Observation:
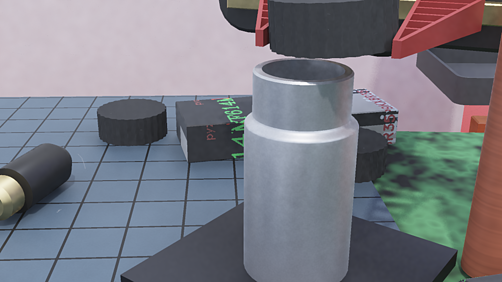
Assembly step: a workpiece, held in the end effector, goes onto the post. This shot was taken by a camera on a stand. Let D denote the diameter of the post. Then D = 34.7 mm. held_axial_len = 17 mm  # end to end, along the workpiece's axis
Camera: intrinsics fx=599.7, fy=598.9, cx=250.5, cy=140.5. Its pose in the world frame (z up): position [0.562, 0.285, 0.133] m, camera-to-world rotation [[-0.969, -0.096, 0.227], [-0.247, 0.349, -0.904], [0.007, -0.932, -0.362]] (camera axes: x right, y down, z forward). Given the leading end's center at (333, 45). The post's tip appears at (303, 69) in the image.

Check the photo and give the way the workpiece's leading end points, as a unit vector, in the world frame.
[-0.07, 0.01, -1.00]

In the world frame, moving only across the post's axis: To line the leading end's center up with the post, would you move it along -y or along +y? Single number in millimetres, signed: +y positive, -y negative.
+1.0

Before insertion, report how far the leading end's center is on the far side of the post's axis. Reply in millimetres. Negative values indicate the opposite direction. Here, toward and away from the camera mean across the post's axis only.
-0.3

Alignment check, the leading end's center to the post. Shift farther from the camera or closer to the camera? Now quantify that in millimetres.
0.3 mm farther

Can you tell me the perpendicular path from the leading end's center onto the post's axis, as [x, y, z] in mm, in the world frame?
[9.6, 1.0, 0.0]

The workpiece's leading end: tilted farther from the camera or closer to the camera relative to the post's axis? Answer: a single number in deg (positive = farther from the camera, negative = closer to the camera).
-1.1

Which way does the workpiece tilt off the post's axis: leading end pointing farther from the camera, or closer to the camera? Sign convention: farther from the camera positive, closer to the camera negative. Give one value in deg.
-1.1

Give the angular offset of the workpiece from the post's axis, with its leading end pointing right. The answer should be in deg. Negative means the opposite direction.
+4.1

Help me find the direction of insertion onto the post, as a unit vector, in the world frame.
[0.00, 0.00, -1.00]

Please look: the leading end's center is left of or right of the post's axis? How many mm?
9.6 mm right

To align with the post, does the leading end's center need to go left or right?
left
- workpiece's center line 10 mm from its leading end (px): (332, 15)
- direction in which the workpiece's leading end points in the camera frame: [0.06, 0.94, 0.34]

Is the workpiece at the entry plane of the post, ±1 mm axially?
no
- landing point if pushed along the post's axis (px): (331, 70)
